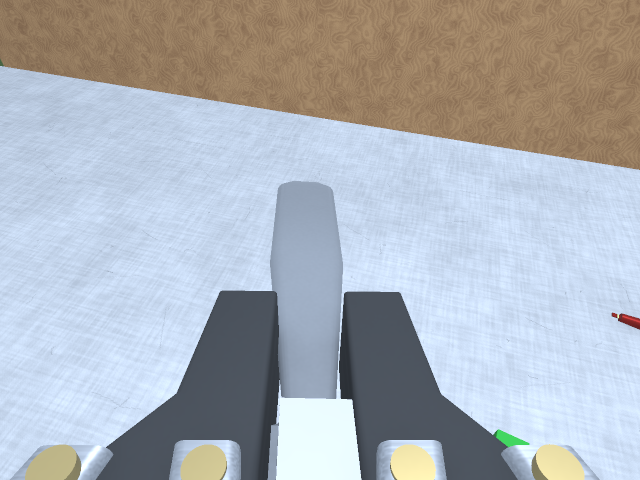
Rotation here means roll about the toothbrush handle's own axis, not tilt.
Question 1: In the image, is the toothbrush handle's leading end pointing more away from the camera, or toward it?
Away

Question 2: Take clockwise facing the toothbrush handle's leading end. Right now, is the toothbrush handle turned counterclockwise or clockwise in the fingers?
Counterclockwise

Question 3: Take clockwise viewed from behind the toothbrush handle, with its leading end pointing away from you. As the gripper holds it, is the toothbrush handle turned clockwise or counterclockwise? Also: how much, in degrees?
4° clockwise

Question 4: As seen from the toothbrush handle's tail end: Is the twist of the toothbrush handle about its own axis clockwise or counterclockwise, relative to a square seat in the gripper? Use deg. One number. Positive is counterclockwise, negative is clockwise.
-4

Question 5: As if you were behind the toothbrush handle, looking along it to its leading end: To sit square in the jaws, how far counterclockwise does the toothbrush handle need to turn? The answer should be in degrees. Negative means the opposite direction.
4
